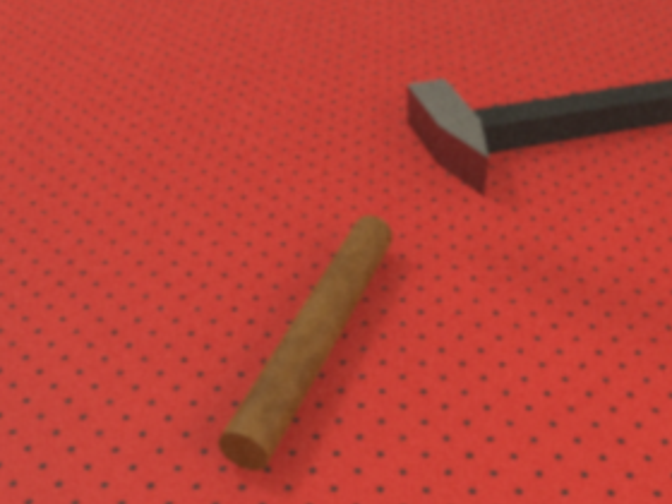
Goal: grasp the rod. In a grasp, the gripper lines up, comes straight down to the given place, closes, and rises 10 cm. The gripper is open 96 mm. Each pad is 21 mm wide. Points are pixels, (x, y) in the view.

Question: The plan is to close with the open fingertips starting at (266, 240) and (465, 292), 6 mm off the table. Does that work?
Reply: Yes.
